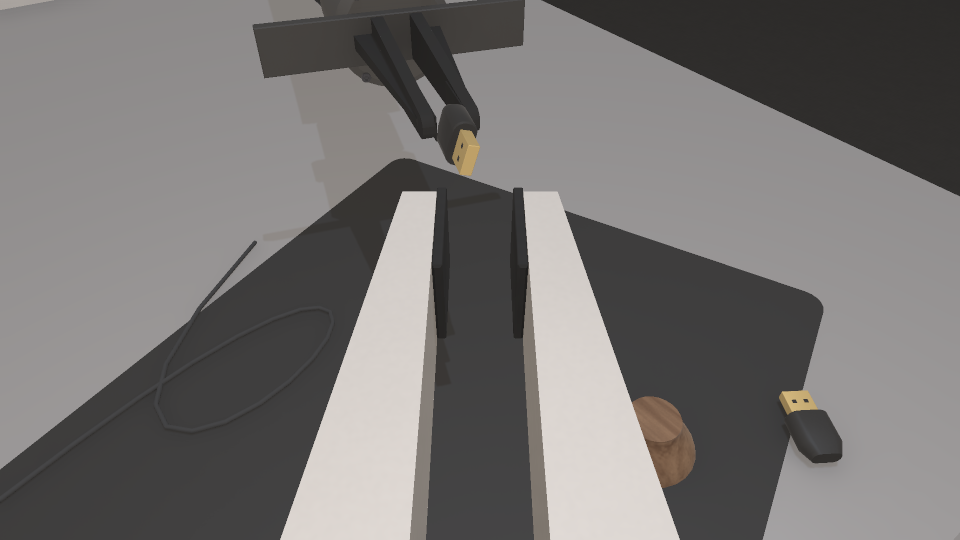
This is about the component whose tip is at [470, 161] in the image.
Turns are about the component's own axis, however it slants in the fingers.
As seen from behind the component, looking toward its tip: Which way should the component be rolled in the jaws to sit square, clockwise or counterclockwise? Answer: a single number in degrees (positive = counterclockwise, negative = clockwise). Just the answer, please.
-17

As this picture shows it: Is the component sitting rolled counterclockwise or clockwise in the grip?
clockwise

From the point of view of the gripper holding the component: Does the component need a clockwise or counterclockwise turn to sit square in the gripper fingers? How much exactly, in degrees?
17° clockwise

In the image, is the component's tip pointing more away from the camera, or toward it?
toward
